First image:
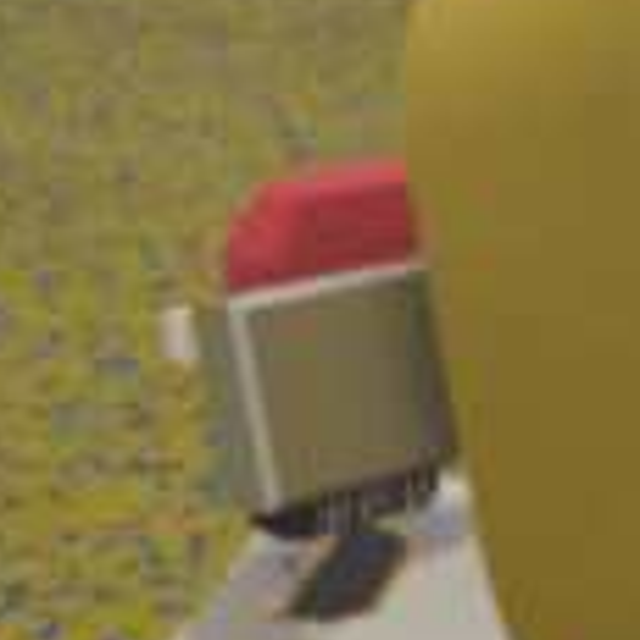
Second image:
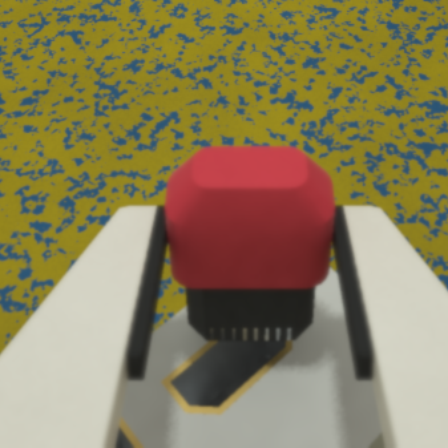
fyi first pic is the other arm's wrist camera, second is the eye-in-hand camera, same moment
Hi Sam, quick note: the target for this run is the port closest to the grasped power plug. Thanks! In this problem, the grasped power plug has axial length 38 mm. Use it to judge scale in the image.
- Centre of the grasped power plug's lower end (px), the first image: (353, 511)
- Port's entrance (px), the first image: (353, 572)
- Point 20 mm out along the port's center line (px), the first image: (347, 403)
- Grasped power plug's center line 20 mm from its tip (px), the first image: (347, 342)
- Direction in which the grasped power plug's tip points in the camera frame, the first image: [0.00, 0.96, 0.28]
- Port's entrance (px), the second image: (236, 357)
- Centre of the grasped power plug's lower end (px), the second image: (250, 319)
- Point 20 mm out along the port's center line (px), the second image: (234, 288)
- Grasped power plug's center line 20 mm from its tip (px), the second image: (250, 246)
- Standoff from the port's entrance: 5 mm
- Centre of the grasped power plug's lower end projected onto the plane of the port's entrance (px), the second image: (250, 335)
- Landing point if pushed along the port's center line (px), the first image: (354, 552)

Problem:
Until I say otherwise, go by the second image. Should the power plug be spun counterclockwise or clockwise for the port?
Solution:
Counterclockwise

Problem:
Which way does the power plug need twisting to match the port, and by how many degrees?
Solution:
Counterclockwise, 42°

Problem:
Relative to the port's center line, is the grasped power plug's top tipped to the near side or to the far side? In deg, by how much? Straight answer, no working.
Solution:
0 degrees

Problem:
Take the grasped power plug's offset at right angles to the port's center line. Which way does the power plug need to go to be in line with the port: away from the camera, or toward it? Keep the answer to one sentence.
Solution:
It needs to go toward the camera.
